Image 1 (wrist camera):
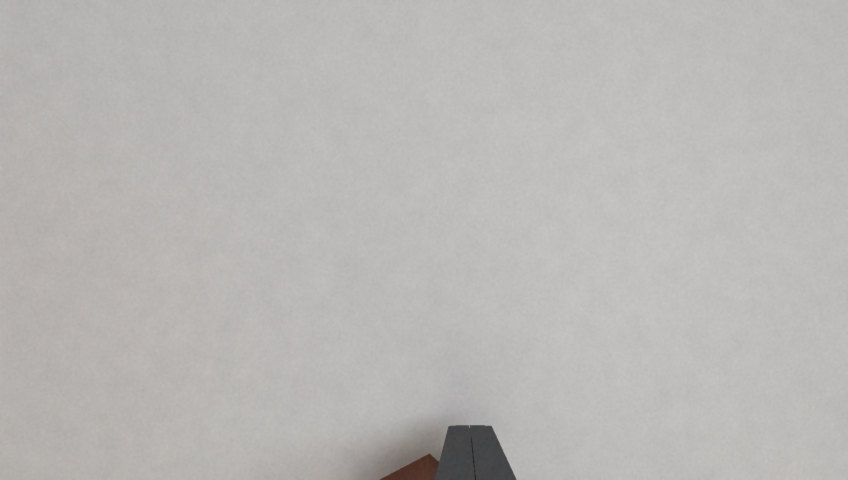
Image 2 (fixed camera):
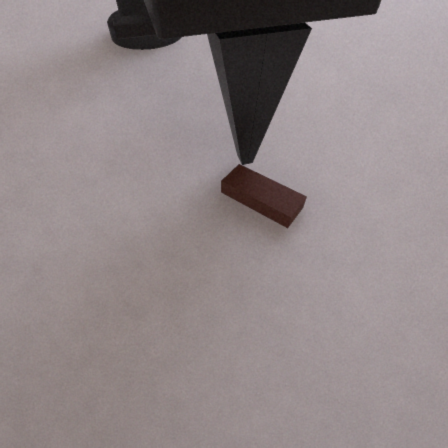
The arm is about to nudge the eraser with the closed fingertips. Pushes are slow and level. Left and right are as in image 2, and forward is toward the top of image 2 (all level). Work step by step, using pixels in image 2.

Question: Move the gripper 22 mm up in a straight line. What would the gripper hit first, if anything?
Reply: Path of the gripper's tip: [244, 160] to [246, 135]
Height above the table: 5 mm to 26 mm
Nothing is in the way.
Answer: Nothing
